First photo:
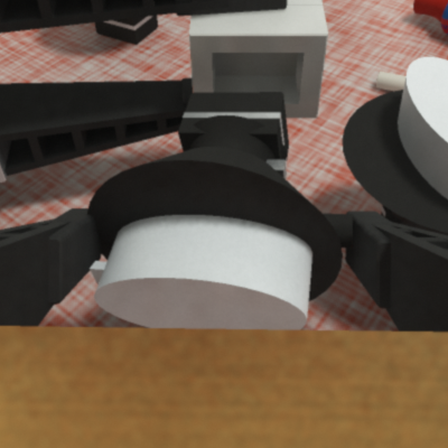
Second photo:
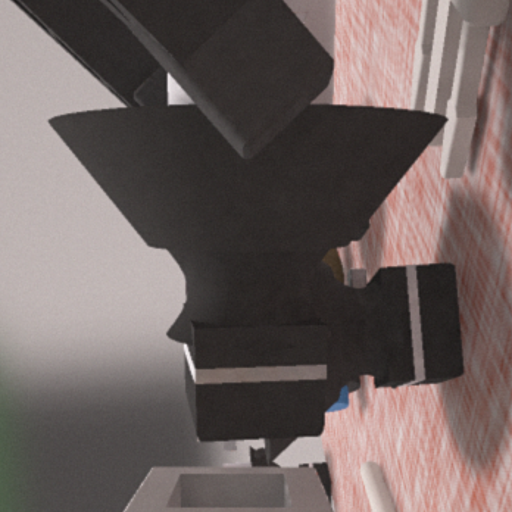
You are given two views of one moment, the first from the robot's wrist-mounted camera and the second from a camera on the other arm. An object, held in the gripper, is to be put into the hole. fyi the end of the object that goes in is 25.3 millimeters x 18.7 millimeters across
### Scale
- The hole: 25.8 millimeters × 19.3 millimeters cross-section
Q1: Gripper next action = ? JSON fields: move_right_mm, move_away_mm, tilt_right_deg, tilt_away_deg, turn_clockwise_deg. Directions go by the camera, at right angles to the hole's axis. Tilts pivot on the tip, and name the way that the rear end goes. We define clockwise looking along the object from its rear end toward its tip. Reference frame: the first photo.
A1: {"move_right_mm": 4.5, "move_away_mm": -2.9, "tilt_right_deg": 9, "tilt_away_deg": 1, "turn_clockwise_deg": 8}
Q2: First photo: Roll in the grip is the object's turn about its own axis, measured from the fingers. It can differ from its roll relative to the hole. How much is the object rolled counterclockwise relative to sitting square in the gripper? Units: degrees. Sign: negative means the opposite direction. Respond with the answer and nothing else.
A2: 8
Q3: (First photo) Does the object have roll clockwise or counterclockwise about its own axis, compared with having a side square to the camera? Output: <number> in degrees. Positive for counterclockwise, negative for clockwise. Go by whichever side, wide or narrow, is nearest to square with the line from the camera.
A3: 17
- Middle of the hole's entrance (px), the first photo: (257, 79)
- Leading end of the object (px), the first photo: (241, 116)
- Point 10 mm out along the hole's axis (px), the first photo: (257, 102)
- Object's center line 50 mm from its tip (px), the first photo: (205, 270)
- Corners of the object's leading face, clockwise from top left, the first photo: (194, 92), (281, 92), (287, 140), (205, 139)
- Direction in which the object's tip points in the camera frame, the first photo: [0.18, -0.66, 0.73]
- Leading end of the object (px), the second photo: (248, 416)
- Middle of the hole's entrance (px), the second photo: (231, 488)
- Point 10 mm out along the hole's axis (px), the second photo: (230, 429)
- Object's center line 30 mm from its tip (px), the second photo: (248, 223)
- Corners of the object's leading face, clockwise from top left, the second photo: (188, 399), (288, 395), (320, 436), (199, 442)
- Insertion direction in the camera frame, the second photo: [0.00, 0.99, 0.12]
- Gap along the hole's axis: 12.8 mm
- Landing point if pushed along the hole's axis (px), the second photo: (248, 494)
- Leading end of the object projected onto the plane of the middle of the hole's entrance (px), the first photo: (241, 87)
